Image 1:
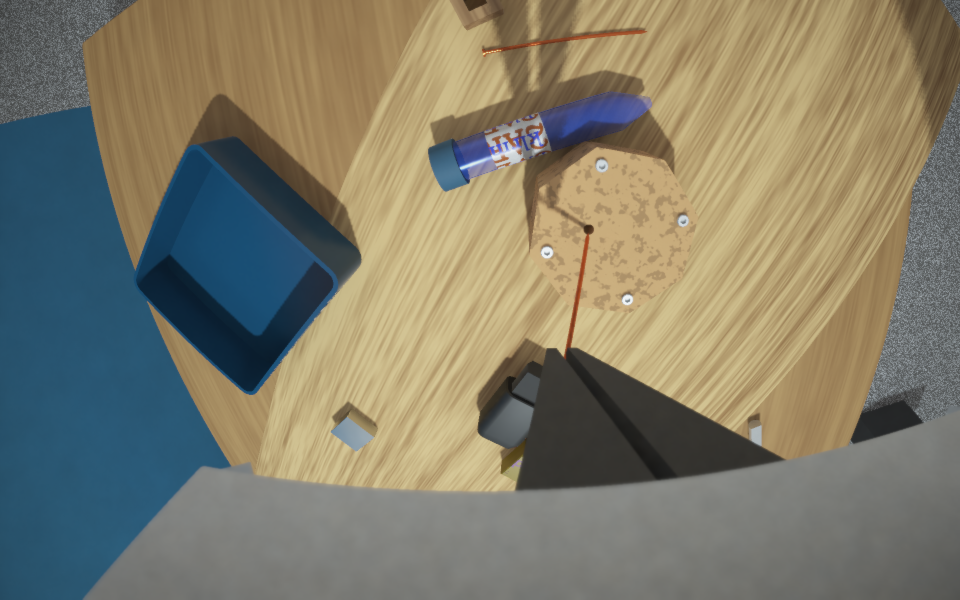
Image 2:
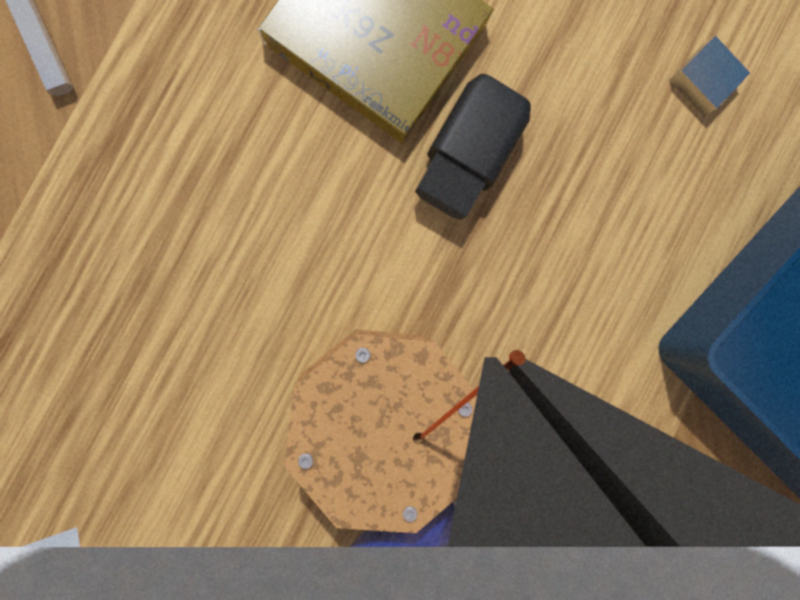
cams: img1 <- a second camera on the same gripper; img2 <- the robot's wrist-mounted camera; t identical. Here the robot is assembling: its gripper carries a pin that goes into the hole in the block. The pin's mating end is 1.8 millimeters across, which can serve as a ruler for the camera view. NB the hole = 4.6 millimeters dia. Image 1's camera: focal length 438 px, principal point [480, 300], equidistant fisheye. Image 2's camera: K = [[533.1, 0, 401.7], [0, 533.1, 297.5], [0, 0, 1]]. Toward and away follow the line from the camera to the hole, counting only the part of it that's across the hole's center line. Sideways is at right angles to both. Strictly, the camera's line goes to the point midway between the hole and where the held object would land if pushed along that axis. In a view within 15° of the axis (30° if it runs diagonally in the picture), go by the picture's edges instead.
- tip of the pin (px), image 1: [588, 233]
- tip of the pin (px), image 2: [420, 437]

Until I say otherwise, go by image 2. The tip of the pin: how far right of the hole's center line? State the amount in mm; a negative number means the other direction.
0.9
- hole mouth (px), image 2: [418, 438]
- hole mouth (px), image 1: [588, 229]

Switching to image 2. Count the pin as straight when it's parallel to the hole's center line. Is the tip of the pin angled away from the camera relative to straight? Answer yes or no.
yes

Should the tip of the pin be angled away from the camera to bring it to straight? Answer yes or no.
no
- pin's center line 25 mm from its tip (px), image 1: [580, 278]
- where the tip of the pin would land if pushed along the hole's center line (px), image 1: [587, 231]
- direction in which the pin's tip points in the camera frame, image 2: [-0.27, 0.47, 0.84]
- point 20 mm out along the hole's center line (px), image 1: [596, 244]

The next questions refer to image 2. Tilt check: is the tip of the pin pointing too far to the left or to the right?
left

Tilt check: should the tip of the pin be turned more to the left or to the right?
right
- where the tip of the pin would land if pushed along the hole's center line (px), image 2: [420, 435]
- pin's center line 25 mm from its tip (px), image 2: [443, 418]
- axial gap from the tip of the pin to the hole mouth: 2.3 mm

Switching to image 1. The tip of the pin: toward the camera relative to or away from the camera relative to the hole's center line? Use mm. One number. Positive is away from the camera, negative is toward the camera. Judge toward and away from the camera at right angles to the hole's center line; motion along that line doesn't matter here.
0.7

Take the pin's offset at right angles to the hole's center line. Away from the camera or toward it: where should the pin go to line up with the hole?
Toward it
